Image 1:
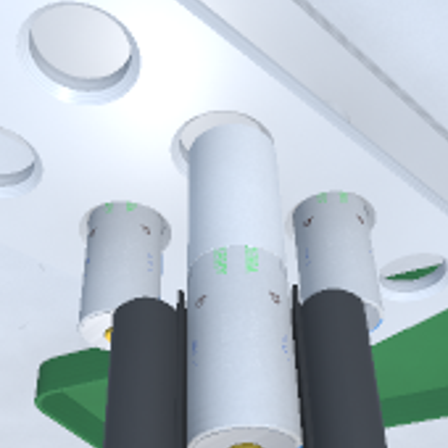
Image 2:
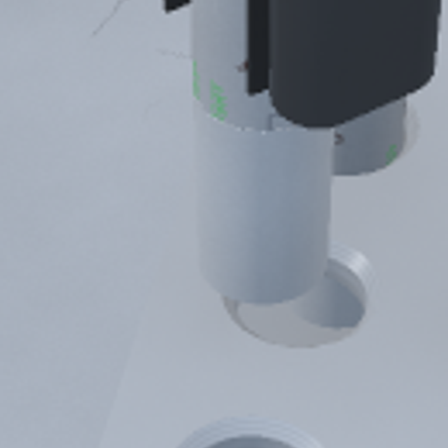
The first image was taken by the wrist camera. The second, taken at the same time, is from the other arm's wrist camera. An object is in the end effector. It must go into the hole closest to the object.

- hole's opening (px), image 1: (222, 151)
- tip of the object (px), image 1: (232, 156)
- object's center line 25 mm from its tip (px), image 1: (236, 251)
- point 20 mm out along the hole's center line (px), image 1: (225, 221)
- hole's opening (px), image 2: (301, 289)
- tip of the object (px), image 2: (262, 259)
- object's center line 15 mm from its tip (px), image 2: (263, 178)
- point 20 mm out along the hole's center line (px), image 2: (304, 183)
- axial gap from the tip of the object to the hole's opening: 7 mm
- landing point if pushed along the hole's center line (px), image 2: (262, 295)
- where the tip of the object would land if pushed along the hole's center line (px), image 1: (231, 133)
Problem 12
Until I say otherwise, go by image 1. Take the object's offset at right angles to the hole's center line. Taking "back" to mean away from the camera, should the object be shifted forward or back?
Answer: back
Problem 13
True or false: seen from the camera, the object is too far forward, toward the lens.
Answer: True
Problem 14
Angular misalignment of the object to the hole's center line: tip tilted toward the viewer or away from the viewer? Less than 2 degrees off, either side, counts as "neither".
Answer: neither
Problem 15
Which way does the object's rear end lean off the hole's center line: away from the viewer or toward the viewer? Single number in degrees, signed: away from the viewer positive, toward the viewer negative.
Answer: 0
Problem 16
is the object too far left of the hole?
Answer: no
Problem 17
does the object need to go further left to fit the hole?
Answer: yes
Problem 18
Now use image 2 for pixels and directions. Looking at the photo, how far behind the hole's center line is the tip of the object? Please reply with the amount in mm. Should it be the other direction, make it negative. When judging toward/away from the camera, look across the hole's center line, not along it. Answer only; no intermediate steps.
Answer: -1
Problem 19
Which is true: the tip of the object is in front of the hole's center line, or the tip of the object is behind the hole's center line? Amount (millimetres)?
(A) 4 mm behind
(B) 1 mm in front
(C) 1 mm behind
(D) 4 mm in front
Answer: B
